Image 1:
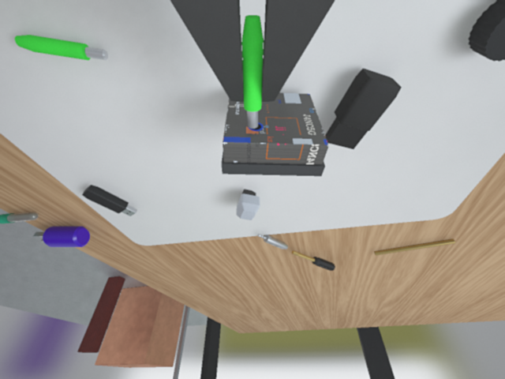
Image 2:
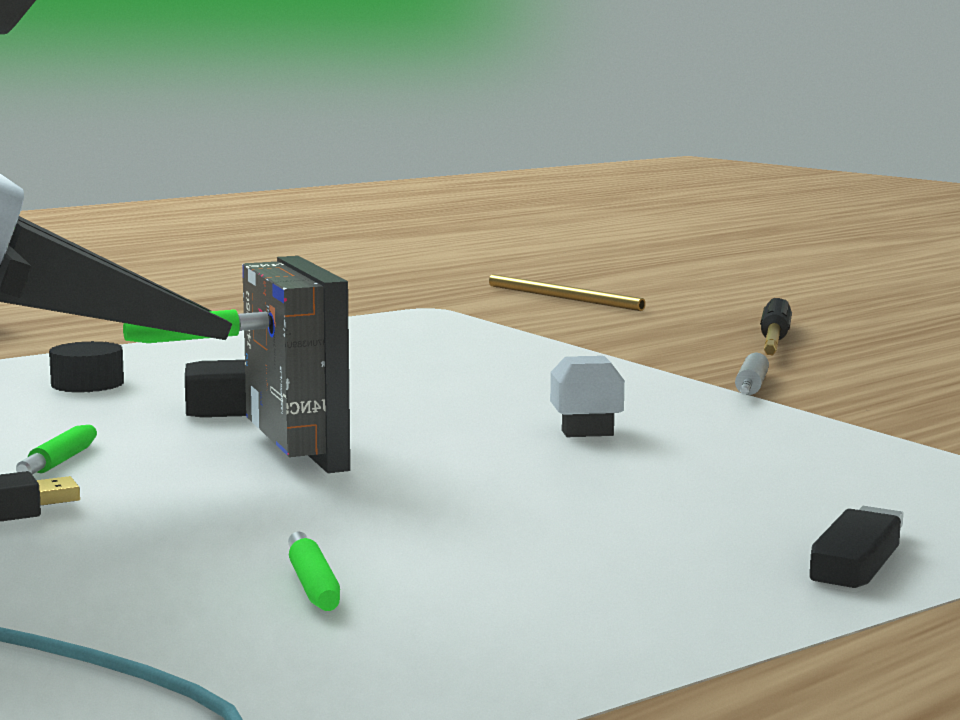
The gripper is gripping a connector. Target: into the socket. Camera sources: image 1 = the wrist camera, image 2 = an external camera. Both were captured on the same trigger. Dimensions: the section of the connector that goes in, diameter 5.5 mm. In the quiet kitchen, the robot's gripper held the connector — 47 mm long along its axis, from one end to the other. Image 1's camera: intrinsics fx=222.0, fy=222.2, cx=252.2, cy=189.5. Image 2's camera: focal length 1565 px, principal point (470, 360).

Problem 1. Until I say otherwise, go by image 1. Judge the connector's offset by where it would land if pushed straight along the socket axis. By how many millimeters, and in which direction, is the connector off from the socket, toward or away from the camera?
2 mm toward the camera
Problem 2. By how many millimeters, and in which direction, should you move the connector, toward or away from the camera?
2 mm away from the camera
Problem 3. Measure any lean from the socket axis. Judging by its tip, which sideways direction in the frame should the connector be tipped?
Left
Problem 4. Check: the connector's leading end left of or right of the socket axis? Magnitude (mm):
2 mm left
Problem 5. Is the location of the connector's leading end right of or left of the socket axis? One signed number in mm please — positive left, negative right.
2
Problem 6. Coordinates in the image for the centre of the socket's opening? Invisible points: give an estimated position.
(255, 126)
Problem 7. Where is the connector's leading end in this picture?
(252, 126)
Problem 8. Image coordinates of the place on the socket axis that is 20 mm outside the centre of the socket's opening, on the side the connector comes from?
(257, 89)
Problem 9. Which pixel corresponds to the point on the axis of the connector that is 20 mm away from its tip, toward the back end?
(252, 88)
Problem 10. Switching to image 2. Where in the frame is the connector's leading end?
(268, 319)
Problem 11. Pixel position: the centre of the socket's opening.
(271, 324)
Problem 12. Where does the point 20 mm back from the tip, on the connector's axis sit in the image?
(208, 324)
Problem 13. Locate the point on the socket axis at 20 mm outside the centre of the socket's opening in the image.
(210, 329)
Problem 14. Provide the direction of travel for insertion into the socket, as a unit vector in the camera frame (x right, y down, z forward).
[0.92, -0.08, 0.37]
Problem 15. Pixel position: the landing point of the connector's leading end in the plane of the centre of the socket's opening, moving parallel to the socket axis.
(272, 319)
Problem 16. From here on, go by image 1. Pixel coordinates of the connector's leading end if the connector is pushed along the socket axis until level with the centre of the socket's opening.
(252, 128)
